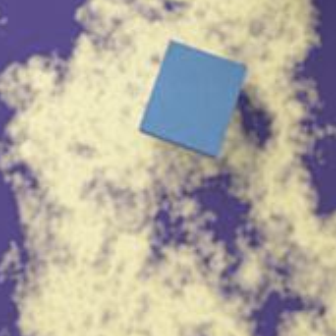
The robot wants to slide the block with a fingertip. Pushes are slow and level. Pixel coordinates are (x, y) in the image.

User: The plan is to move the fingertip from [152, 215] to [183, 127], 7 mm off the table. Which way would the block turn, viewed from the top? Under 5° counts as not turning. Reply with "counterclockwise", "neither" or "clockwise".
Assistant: neither

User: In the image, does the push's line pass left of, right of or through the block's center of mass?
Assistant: Through it

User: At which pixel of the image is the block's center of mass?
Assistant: [192, 99]

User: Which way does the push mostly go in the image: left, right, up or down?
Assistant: up
